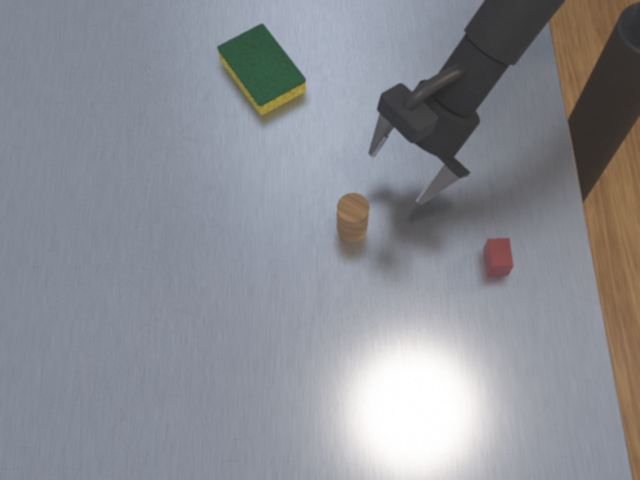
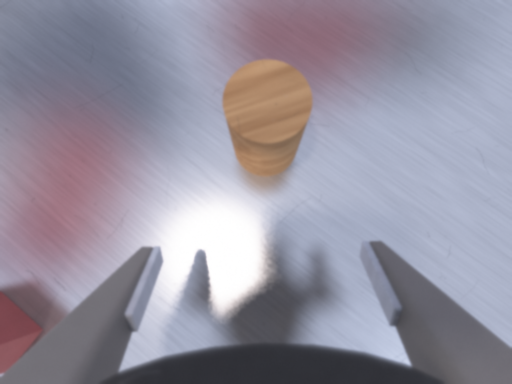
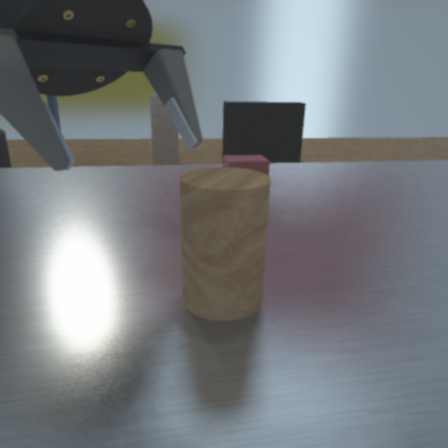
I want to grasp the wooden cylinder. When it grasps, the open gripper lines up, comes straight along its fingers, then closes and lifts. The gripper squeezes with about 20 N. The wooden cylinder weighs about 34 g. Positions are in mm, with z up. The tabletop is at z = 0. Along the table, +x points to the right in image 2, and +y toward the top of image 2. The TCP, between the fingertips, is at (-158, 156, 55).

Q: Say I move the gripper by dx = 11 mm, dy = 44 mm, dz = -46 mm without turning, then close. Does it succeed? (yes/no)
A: no
